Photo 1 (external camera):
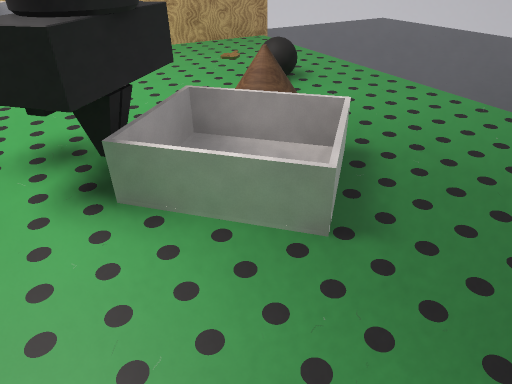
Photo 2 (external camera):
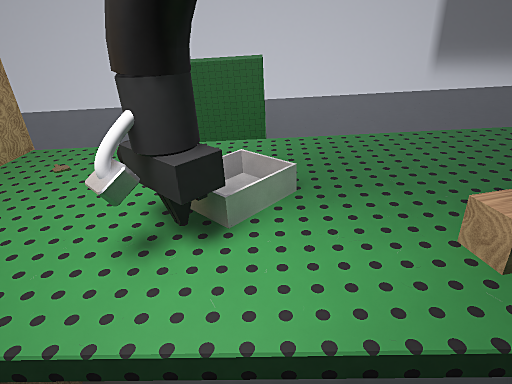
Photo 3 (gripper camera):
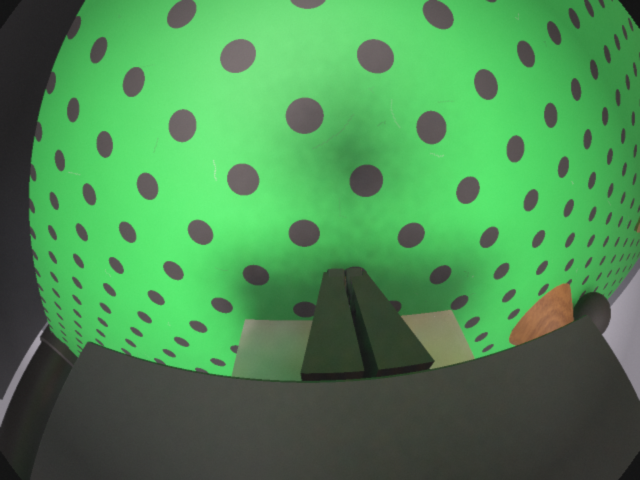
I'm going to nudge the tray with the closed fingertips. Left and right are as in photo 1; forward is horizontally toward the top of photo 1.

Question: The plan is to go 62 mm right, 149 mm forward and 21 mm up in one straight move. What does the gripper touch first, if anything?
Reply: Nothing
